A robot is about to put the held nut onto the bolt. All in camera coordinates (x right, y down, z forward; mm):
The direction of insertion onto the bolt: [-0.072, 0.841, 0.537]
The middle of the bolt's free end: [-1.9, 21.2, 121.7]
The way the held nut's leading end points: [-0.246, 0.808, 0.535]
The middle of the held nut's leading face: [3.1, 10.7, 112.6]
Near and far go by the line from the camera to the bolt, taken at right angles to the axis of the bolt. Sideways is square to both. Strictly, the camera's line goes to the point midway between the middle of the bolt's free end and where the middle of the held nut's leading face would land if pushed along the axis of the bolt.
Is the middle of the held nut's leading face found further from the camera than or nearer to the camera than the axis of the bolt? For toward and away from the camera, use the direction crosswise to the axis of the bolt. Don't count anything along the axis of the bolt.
Nearer
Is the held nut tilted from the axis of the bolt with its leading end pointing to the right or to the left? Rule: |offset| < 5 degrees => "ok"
Left
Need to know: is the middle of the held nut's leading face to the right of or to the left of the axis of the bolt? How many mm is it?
Right, 4.1 mm
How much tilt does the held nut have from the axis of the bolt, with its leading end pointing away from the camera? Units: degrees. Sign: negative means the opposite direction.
0
